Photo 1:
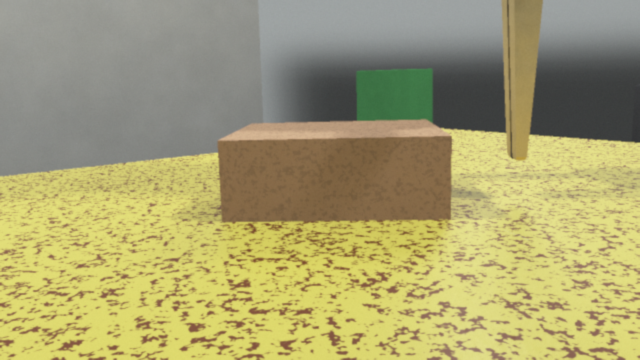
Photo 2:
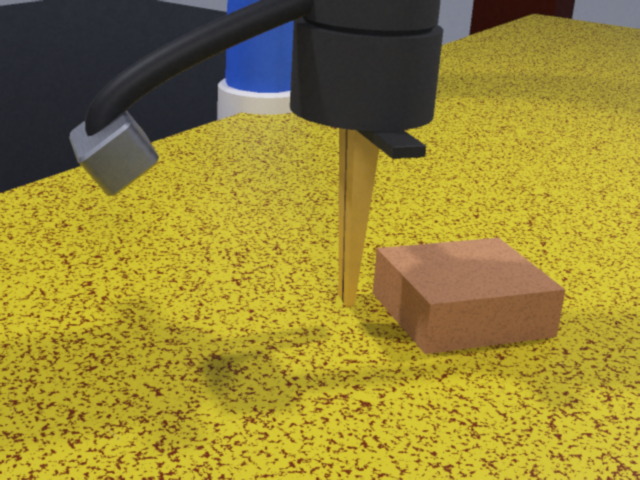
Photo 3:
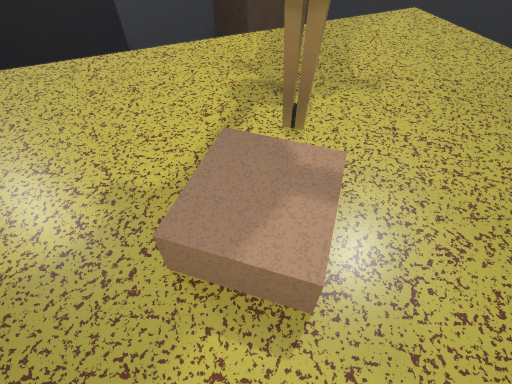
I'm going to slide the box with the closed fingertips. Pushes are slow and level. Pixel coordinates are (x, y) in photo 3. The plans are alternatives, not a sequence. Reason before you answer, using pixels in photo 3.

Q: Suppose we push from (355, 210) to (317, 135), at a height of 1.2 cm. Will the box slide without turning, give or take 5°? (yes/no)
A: Center of mass: (261, 207)
Looking along the push, its line passes 5.0 cm right of the center of mass.
Pushing on the right turns it counterclockwise.
Answer: no

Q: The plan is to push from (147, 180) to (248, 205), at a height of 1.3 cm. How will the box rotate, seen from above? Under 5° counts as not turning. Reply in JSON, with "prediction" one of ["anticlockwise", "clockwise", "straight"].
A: Center of mass: (261, 207)
The line of the push goes through the center of mass.
That leaves almost no lever to turn it.
Answer: {"prediction": "straight"}

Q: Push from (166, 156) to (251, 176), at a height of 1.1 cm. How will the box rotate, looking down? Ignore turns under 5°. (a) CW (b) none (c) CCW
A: Center of mass: (261, 207)
Looking along the push, its line passes 2.4 cm left of the center of mass.
Pushing on the left turns it clockwise.
Answer: a

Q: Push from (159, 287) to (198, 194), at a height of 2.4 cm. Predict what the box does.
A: Center of mass: (261, 207)
Looking along the push, its line passes 3.2 cm left of the center of mass.
Pushing on the left turns it clockwise.
Answer: It slides, and turns clockwise by about 25° (seen from above).

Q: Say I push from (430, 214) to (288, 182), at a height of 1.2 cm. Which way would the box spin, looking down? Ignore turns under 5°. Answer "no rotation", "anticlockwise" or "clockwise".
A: Center of mass: (261, 207)
Looking along the push, its line passes 2.5 cm right of the center of mass.
Pushing on the right turns it counterclockwise.
Answer: anticlockwise

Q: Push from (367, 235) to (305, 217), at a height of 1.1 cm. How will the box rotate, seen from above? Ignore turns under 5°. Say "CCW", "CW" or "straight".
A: Center of mass: (261, 207)
Looking along the push, its line passes 0.4 cm right of the center of mass.
That leaves almost no lever to turn it.
Answer: straight

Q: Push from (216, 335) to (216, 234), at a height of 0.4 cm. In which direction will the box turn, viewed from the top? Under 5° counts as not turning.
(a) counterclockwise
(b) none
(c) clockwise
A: Center of mass: (261, 207)
Looking along the push, its line passes 2.5 cm left of the center of mass.
Pushing on the left turns it clockwise.
Answer: c

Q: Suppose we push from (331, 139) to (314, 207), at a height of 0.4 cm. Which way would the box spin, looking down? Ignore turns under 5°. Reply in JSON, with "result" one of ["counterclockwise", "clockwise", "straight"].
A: Center of mass: (261, 207)
Looking along the push, its line passes 2.7 cm left of the center of mass.
Pushing on the left turns it clockwise.
Answer: {"result": "clockwise"}
